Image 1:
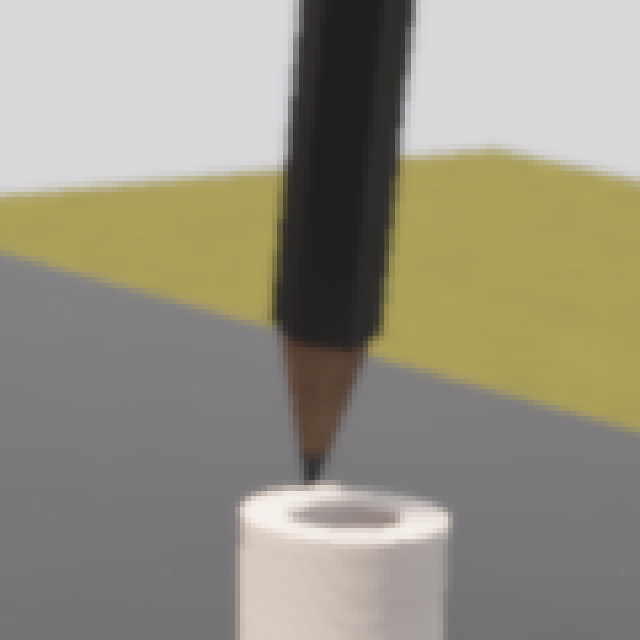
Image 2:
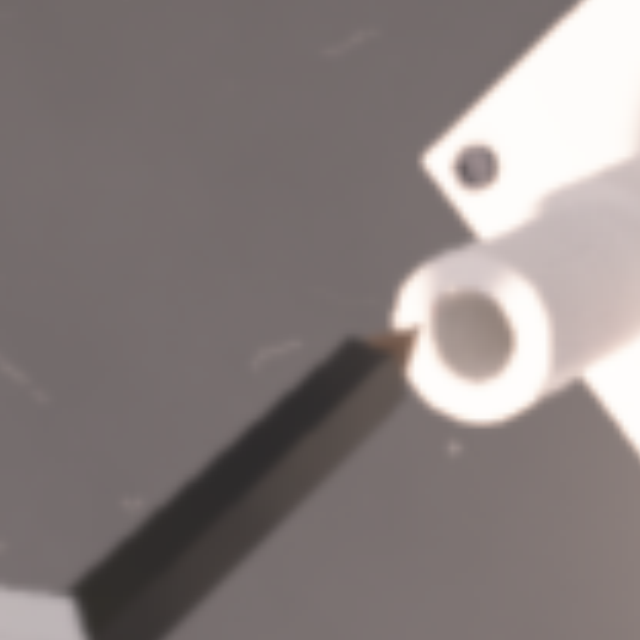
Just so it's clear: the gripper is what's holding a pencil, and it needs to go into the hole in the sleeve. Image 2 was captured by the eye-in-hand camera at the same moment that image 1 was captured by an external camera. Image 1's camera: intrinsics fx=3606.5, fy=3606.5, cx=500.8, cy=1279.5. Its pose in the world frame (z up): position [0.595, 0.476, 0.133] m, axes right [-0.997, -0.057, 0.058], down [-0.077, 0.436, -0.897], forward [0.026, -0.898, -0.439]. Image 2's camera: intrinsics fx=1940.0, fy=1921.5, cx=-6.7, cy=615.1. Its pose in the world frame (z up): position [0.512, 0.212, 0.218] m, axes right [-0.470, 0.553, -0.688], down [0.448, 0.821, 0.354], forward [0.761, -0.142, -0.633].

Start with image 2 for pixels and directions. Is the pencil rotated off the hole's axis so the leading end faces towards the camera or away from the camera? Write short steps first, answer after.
Leading end at (418, 327)
50 mm back along its center line: (178, 555)
If it were straight, that would be at (78, 486)
The difference has a component of 50.4 px towards the camera
At about 8.74 px/mm, that's 50.4 / 8.74 = 5.8 mm
Its rear end leans asin(5.8 / 50) = 7° that way, so its leading end points away from the camera
Final answer: Away

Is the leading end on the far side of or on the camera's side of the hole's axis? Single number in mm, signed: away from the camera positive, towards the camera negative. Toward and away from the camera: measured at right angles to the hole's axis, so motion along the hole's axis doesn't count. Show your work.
Image 2: leading end at (418, 327), hole at (470, 337)
Image 1: leading end at (310, 486), hole at (345, 514)
Let g be the gap along the axis, d the offset away from image 2's camera, and s the offset downward in image 2
s ≈ -3.1 mm
In image 2 it looks 3.9 mm out along the axis: 0.57 g + 0.82 d + 0.01 s = 3.9
In image 1 it looks 2.1 mm out along the axis: 0.97 g + 0.08 d - 0.23 s = 2.1
Solving: g = 1.1 mm, d = 4.0 mm
Final answer: 4.0

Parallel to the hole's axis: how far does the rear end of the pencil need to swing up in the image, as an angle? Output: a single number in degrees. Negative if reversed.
10

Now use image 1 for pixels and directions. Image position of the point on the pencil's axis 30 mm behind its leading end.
(345, 124)

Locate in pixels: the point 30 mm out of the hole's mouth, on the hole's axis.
(360, 128)

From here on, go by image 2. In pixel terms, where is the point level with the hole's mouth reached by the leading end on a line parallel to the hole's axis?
(425, 324)

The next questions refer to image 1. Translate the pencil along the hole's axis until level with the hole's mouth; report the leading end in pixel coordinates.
(310, 500)

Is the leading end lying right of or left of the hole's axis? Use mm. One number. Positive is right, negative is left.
-2.9

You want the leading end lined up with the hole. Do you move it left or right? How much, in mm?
Right, 2.9 mm
